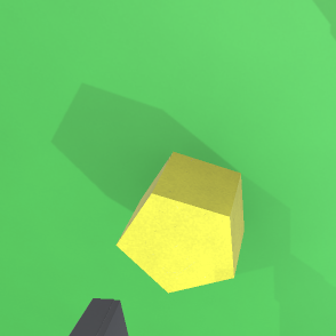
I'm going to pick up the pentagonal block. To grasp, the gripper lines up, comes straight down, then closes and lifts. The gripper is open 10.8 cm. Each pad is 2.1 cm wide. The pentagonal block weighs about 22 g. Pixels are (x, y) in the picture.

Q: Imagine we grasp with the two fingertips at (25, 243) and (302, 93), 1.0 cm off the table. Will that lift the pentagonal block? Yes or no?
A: Yes
